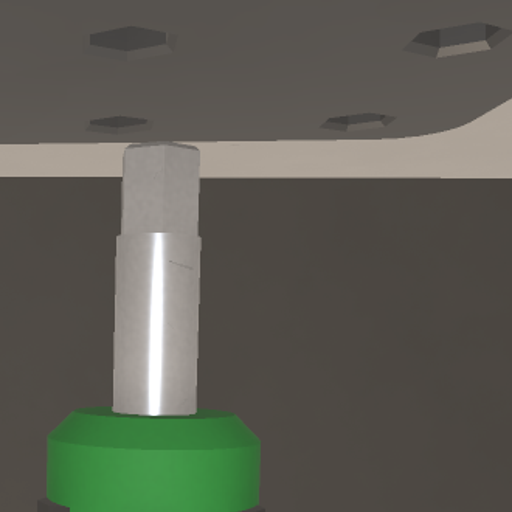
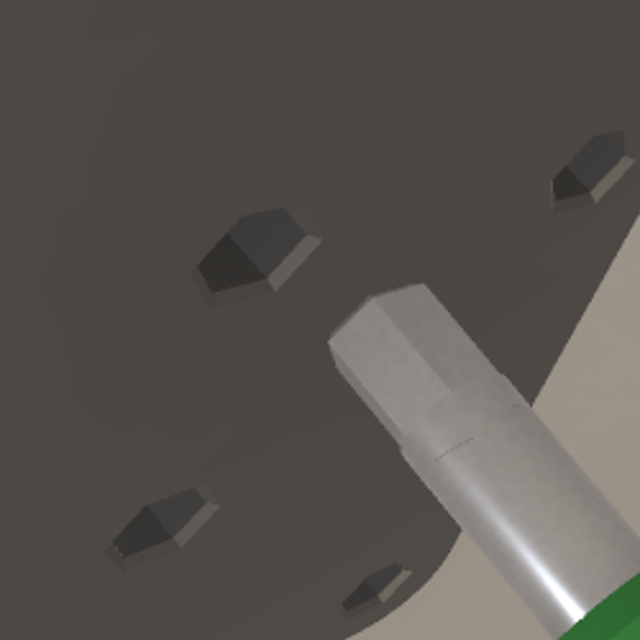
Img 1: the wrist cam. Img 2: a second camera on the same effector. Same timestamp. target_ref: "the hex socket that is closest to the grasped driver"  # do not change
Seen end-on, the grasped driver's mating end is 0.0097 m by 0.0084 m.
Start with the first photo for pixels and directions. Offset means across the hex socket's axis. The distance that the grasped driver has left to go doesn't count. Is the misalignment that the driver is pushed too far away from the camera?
Yes
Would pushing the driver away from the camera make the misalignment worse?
Yes
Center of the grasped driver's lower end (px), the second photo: (375, 320)
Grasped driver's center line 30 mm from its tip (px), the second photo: (620, 616)
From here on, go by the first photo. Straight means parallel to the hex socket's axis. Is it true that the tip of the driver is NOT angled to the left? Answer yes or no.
yes
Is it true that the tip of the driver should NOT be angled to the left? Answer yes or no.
no
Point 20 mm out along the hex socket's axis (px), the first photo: (131, 227)
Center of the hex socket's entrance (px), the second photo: (259, 255)
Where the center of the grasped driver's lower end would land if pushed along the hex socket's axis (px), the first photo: (159, 49)
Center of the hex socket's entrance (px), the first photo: (129, 44)
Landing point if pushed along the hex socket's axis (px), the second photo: (288, 220)
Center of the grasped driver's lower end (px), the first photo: (160, 148)
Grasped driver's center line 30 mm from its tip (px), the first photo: (154, 410)
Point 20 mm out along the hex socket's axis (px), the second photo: (417, 439)
